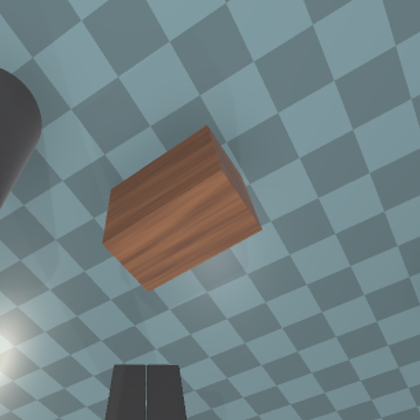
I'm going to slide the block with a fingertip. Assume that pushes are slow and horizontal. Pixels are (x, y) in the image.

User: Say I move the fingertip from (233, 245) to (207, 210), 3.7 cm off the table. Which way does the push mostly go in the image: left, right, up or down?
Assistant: up

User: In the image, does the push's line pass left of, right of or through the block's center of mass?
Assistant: Right of it

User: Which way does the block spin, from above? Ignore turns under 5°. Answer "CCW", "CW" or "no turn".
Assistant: CCW
